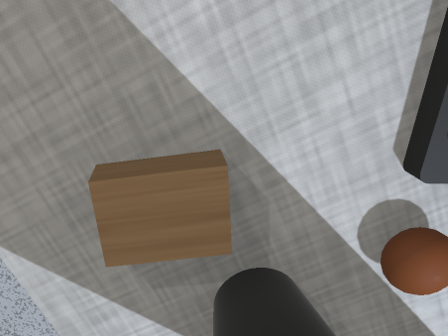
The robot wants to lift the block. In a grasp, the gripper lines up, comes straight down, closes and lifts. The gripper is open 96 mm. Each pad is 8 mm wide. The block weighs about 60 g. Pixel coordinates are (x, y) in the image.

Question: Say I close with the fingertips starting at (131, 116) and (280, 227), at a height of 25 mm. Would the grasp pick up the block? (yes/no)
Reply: no
